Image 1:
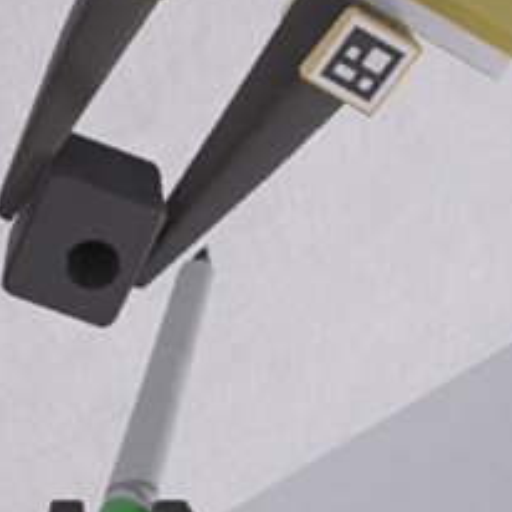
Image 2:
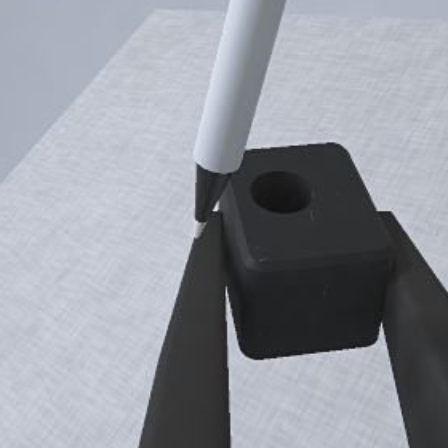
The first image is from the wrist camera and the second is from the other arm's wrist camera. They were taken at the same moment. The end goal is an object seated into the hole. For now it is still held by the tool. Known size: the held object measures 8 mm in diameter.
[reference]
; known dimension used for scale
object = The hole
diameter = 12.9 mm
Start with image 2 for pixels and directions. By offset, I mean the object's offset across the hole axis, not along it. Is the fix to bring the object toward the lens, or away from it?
Away from the lens, 21.0 mm.

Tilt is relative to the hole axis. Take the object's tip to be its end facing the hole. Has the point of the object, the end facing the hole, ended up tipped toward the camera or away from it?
Toward the camera

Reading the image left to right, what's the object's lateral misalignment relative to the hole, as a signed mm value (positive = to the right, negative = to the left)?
-15.6 mm

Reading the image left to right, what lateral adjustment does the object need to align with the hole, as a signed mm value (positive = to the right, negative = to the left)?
+15.6 mm

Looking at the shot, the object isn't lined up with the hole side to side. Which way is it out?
Left

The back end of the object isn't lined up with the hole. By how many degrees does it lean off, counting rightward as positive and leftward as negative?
+11°

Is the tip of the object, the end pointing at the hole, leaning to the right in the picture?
No

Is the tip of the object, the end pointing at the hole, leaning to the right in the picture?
No
